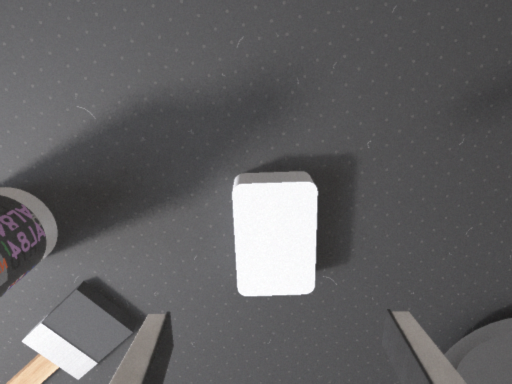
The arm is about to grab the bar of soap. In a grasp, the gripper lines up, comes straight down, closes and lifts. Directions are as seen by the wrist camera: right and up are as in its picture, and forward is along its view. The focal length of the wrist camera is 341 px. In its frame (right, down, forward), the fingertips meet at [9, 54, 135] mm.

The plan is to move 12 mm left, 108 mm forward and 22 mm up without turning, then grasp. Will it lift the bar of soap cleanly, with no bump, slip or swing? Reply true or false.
false
